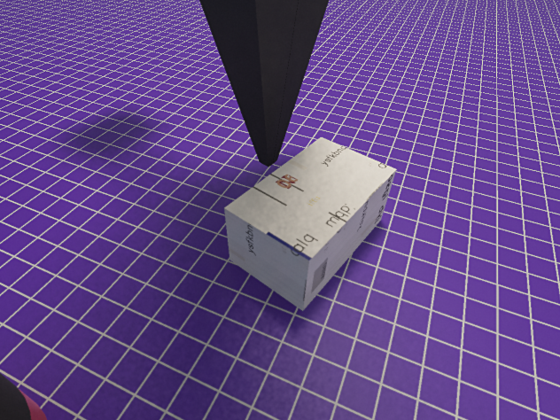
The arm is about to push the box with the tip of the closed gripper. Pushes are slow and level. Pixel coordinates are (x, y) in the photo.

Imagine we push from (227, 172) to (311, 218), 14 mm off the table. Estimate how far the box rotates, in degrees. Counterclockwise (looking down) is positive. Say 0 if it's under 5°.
0
